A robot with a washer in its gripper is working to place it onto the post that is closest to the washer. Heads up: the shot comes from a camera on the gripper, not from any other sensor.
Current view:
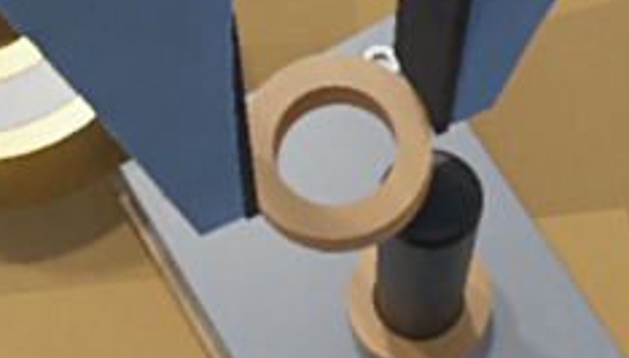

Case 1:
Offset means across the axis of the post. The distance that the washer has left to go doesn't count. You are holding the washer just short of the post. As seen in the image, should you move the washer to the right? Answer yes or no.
Yes

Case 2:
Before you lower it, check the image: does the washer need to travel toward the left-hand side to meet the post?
No

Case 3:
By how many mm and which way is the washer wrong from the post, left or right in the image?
8.8 mm left
